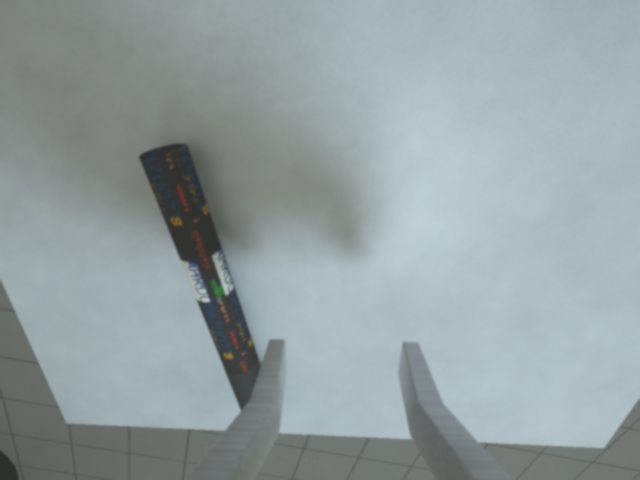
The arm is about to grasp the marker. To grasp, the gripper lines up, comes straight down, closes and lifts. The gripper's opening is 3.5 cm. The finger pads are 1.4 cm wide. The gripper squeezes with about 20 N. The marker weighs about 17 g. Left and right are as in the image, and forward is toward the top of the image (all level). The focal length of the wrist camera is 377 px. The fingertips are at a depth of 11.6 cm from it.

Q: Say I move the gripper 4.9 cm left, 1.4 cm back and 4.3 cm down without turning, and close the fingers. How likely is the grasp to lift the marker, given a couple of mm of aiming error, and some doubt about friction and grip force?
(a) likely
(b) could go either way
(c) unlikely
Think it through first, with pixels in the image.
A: Open fingertips: (182, 302) and (263, 303)
Their height above the table: 0.6 cm
Way in: clear.
The fingers overlap it by 1.0 cm from their tips.
Width at the pads: 1.7 cm
Once gripped, the pads press on it head-on.
Weight: about 17 g
Center of mass: (222, 311), 0.3 cm horizontally from the middle of where it's gripped
The pads can hold that.
Answer: a

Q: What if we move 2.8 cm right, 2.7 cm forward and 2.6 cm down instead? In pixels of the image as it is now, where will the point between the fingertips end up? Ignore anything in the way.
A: (428, 239)

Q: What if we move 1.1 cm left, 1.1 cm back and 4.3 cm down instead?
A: (312, 297)

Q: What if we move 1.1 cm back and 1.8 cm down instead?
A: (340, 341)

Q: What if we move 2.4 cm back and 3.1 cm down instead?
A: (338, 341)
